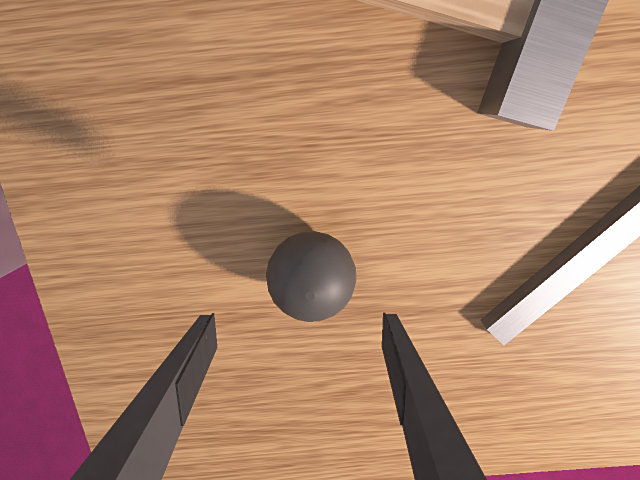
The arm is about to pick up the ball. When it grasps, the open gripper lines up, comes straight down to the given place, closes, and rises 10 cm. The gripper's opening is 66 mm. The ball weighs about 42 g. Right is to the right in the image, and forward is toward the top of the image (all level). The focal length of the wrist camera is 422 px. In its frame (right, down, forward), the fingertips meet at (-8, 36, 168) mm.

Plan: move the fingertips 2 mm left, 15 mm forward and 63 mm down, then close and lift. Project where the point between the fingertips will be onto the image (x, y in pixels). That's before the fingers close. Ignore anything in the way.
(301, 244)

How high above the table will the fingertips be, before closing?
36 mm

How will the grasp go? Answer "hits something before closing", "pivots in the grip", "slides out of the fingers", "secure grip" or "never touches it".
slides out of the fingers
